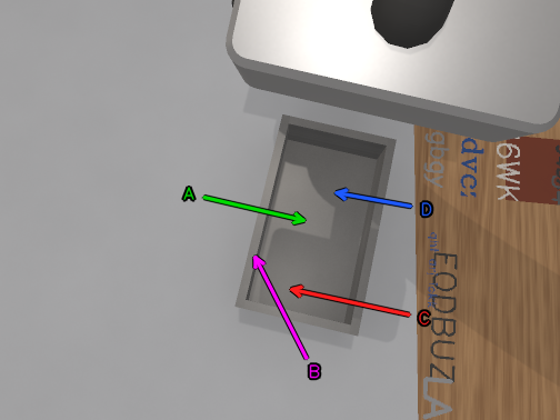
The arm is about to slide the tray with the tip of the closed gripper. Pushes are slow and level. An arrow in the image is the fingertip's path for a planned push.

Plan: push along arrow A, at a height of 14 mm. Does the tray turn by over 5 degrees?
No
